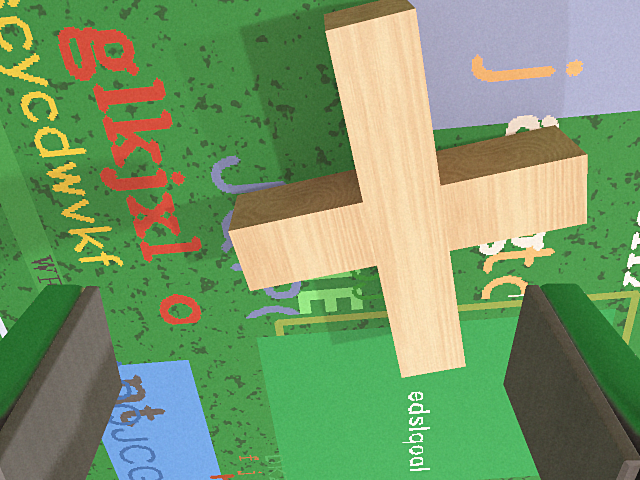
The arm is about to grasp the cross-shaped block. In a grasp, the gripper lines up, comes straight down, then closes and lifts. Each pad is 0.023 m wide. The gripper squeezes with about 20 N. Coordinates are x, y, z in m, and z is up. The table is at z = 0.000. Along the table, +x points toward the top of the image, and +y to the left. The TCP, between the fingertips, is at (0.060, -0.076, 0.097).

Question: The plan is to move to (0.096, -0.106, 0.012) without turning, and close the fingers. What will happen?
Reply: It's held firmly, and lifts cleanly.

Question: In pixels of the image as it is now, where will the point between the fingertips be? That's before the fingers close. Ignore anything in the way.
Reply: (419, 33)

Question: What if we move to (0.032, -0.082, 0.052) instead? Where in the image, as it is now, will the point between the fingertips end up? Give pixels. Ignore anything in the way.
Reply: (334, 307)

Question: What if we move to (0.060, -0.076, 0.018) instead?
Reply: (313, 163)

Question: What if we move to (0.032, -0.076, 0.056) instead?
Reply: (313, 316)
